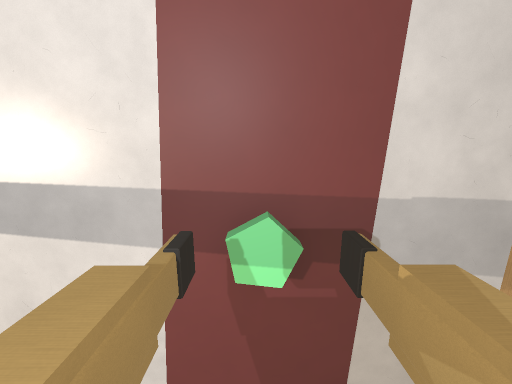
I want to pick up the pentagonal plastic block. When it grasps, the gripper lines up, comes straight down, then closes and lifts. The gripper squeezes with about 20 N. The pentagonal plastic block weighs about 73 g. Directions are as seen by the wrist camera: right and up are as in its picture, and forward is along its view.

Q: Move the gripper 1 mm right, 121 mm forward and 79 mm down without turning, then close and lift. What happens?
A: The fingers miss it, and close on air.

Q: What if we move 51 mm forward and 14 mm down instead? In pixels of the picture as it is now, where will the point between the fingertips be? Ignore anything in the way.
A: (264, 251)

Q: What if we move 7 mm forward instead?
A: (266, 248)

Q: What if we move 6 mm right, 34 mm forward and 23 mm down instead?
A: (273, 270)

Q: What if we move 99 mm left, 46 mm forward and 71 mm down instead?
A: (135, 327)

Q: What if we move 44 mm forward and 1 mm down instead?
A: (264, 237)

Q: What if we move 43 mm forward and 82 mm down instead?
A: (264, 345)

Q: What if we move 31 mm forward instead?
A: (265, 239)
